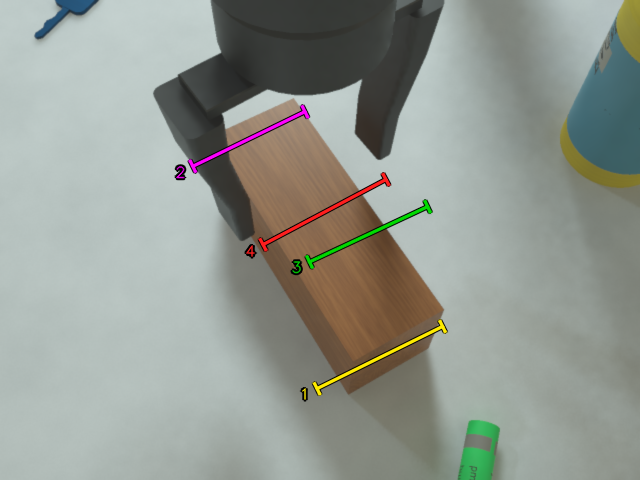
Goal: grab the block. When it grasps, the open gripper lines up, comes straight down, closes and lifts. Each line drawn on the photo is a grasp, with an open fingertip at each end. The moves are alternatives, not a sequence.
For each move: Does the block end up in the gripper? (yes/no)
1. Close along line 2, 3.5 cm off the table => yes
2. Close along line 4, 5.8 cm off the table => no
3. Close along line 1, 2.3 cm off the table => yes
